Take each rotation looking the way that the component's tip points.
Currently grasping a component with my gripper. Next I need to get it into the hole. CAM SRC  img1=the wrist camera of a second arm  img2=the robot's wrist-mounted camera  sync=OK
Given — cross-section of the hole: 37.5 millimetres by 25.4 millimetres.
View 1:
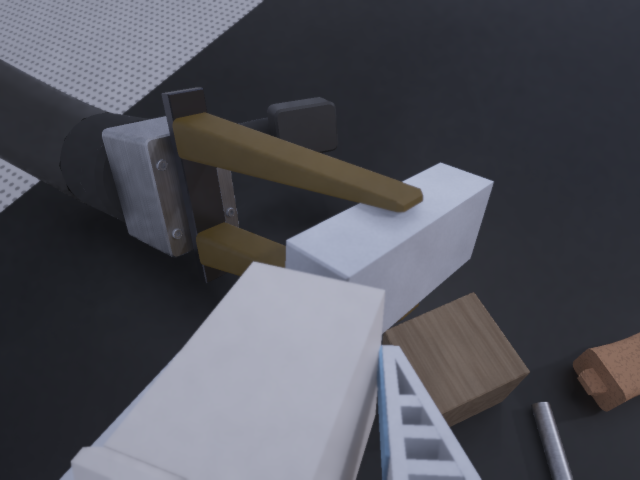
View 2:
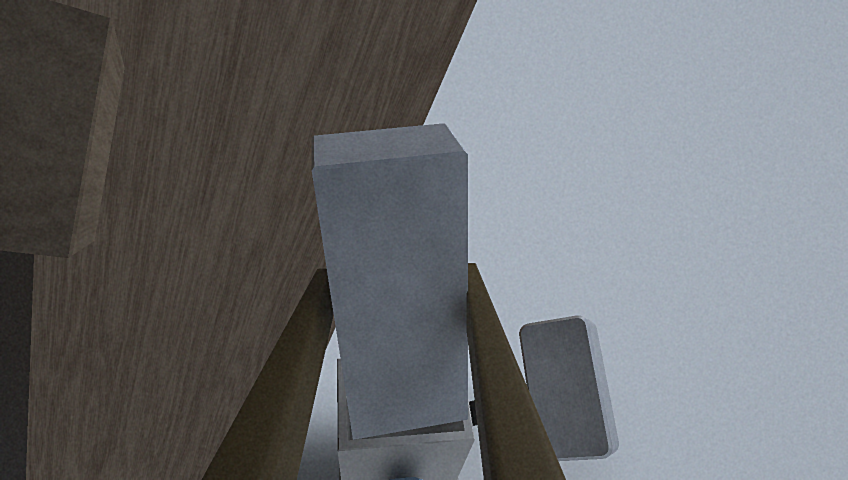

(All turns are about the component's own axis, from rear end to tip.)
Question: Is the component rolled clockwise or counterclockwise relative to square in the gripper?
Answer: counterclockwise

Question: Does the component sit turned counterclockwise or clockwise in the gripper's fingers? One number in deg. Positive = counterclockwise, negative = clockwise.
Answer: 10
